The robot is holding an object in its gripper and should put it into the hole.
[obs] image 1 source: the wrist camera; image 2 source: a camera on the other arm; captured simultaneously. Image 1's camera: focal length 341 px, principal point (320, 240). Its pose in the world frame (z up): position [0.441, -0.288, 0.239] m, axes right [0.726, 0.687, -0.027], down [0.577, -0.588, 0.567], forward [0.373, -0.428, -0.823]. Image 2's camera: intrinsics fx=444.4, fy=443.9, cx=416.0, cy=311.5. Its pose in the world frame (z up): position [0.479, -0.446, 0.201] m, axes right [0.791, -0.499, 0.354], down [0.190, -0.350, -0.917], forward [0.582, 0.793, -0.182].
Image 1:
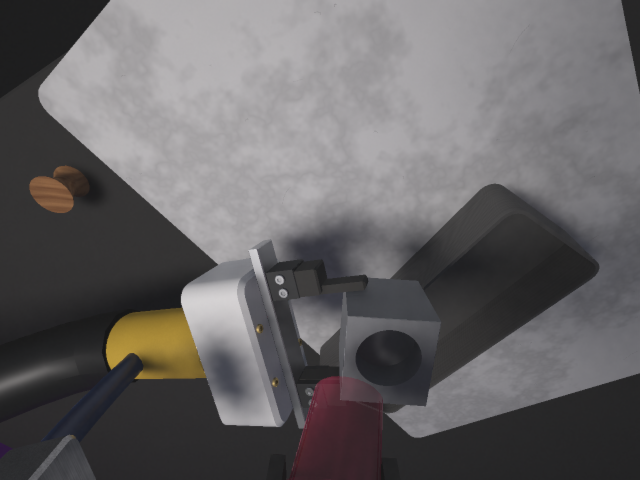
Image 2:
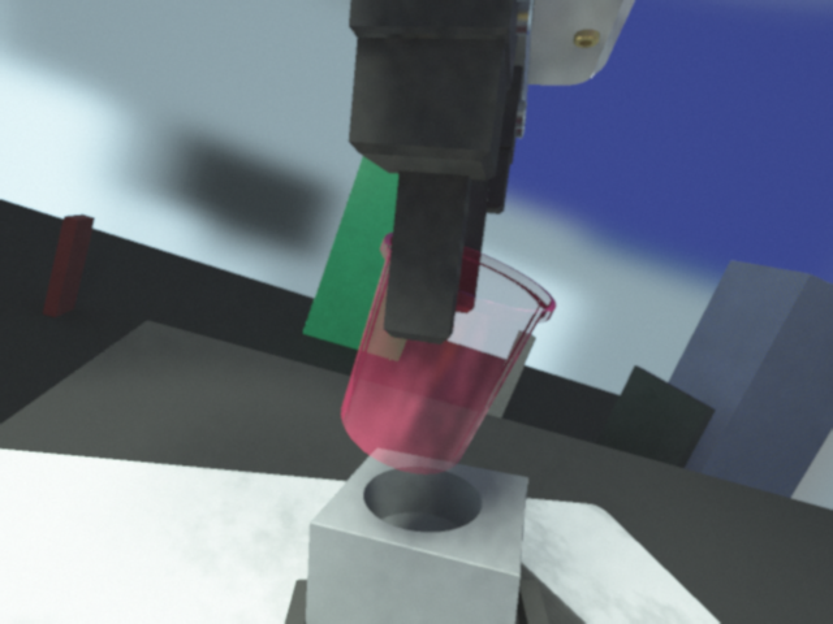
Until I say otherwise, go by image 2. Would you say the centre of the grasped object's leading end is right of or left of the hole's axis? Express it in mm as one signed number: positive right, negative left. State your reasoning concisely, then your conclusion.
Leading end at (404, 424), hole at (422, 495)
Gap along the axis ≈ 27.3 mm
Pushed straight in, it lands at (396, 540)
Its miss has a component of 23.0 px left
Scale that way ≈ 4.06 px/mm
Offset = 23.0 / 4.06 = 5.7 mm
So: -5.7
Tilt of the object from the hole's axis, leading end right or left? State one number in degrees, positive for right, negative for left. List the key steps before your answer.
Leading end at (404, 424)
30 mm back along its center line: (455, 303)
If it were straight, that would be at (413, 286)
The difference has a component of 42.7 px right
At about 5.02 px/mm, that's 42.7 / 5.02 = 8.5 mm
Its rear end leans asin(8.5 / 30) = 16° that way, so its leading end points left
So: -16
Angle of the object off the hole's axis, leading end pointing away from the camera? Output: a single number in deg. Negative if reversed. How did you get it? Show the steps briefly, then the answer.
If it were straight, the object would be seen about 68° from end-on
It's seen about 55° from end-on
Its rear end leans 68 - 55 = 13° towards the camera, so its leading end points away from the camera
So: 13
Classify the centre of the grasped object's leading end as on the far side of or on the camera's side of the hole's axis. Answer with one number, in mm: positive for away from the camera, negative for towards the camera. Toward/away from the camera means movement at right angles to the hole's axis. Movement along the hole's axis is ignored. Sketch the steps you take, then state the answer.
Image 2: leading end at (404, 424), hole at (422, 495)
Image 1: leading end at (348, 396), hole at (388, 358)
Let g be the gap along the axis, d the offset away from image 2's camera, and s the offset to the right in image 2
s ≈ -5.7 mm
In image 2 it looks 13.7 mm out along the axis: 0.87 g + 0.5 d + 0.01 s = 13.7
In image 1 it looks -19.3 mm across the axis (right is positive): 1.0 d - 0.06 s = -19.3
Solving: g = 27.1 mm, d = -19.6 mm
So: -19.6
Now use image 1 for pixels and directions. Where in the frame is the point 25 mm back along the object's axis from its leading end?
(338, 463)
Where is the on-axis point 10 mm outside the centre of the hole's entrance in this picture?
(391, 372)
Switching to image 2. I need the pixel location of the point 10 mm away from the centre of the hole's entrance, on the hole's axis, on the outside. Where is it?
(425, 460)
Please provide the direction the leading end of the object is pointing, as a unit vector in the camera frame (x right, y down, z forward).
[-0.34, 0.87, 0.36]
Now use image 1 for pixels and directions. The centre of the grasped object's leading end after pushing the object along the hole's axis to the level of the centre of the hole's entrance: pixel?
(346, 354)
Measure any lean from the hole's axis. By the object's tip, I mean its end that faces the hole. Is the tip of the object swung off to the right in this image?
Yes.
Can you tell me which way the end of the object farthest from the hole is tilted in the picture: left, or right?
Left
